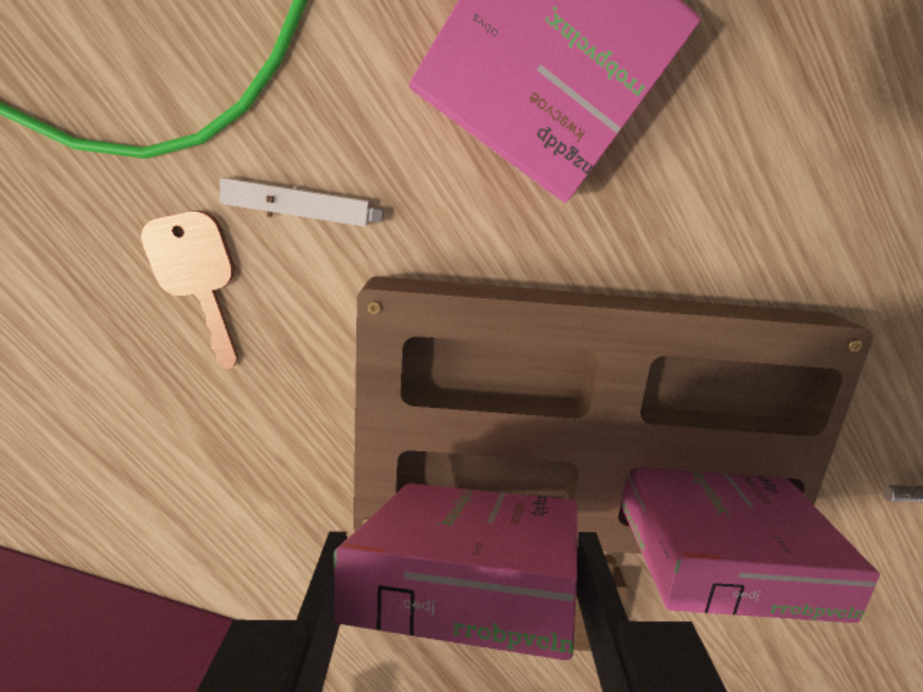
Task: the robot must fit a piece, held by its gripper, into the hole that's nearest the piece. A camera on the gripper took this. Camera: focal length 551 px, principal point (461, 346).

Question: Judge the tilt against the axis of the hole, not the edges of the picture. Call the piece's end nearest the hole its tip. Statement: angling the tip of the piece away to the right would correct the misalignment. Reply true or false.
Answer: false
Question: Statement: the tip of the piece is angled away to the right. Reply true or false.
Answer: true
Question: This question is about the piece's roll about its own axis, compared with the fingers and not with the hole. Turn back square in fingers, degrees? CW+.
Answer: -1.9°
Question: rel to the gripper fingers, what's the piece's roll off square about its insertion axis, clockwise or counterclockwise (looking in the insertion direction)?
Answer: clockwise
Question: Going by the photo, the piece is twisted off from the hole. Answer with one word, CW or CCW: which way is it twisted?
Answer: CCW
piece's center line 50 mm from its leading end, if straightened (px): (495, 651)
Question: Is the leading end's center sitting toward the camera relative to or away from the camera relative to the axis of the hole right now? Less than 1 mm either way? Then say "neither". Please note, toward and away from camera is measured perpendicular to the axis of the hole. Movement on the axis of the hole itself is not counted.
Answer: away
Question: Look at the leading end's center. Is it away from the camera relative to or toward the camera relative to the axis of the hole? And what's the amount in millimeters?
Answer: away, 3 mm
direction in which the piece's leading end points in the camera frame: [0.21, -0.04, 0.98]
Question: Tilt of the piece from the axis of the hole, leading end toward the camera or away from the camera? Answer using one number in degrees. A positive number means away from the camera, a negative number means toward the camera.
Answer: 18.1
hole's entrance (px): (486, 486)
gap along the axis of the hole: 14 mm
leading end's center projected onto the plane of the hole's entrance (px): (485, 493)
